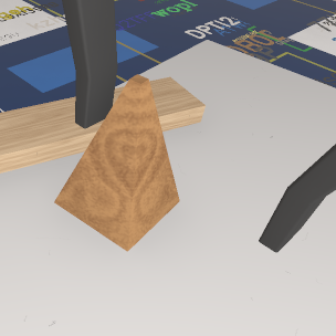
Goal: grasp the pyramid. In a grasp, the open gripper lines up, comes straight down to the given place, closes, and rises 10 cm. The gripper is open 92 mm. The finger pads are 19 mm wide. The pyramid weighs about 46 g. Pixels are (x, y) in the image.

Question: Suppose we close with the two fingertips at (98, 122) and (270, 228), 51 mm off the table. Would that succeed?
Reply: Yes.
